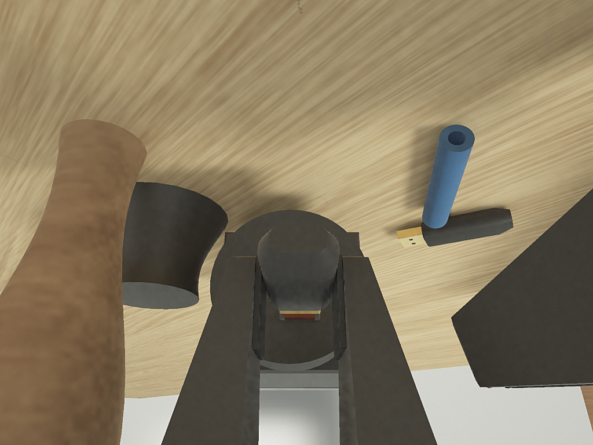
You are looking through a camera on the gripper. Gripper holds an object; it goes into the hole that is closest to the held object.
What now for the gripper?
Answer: It's lined up and straight, so push it straight in.
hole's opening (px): [299, 311]
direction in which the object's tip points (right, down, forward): [0.01, 0.43, 0.90]
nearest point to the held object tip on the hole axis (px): [299, 306]
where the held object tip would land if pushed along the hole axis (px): [299, 311]
